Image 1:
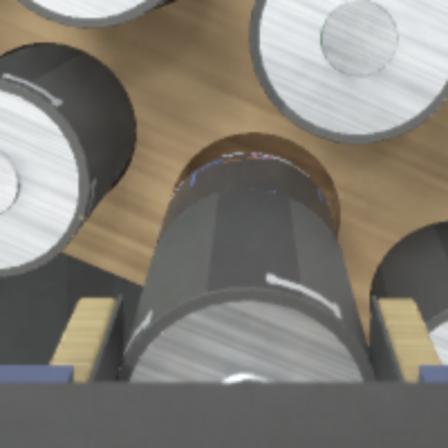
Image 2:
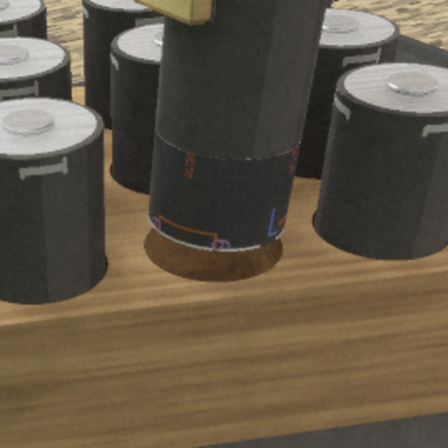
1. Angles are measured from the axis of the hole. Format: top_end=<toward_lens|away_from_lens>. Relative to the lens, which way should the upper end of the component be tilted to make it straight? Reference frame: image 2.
top_end=toward_lens

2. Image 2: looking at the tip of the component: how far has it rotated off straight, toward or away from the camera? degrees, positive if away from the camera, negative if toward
-2°

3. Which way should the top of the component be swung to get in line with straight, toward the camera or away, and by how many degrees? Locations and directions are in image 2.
Toward the camera, 2°

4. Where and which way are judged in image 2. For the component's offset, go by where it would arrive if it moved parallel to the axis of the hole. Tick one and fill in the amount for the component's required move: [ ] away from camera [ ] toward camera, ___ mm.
Away from camera, 1.4 mm

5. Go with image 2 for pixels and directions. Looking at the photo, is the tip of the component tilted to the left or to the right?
To the left.

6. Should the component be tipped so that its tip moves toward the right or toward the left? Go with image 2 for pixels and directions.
Its tip should move toward the right.

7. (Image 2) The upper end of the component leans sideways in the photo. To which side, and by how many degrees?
Right, 3°
